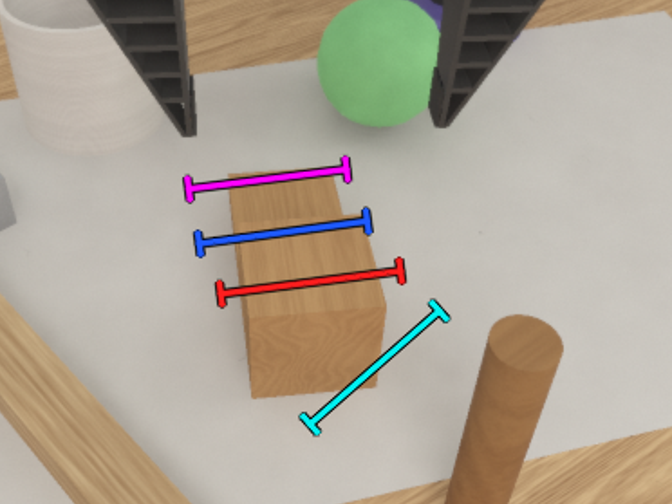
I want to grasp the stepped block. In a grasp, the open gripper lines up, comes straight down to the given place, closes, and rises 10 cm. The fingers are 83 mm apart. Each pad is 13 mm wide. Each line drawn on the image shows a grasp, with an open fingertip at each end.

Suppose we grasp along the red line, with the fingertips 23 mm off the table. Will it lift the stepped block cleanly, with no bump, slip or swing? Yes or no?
Yes
